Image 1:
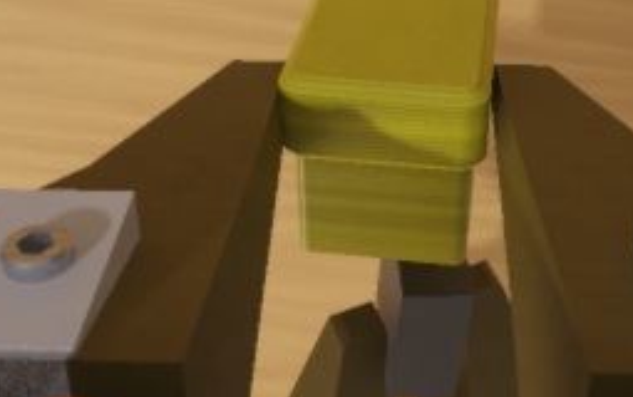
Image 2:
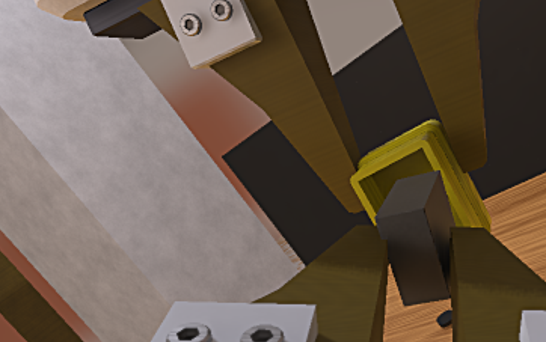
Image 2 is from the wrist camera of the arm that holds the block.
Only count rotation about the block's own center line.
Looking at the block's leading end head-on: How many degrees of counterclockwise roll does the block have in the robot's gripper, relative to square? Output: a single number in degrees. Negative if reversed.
-17
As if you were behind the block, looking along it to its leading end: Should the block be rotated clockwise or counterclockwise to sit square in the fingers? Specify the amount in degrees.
17° clockwise
